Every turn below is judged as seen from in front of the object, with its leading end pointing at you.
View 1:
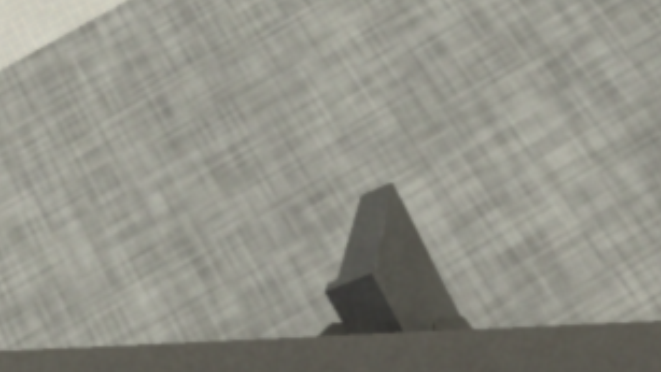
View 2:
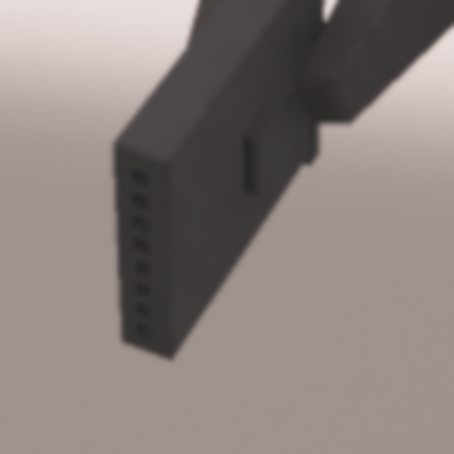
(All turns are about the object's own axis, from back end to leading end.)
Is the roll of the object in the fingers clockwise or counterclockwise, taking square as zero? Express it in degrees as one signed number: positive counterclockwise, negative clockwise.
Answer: -21
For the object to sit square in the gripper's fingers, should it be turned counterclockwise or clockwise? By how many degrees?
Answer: Counterclockwise, 21°
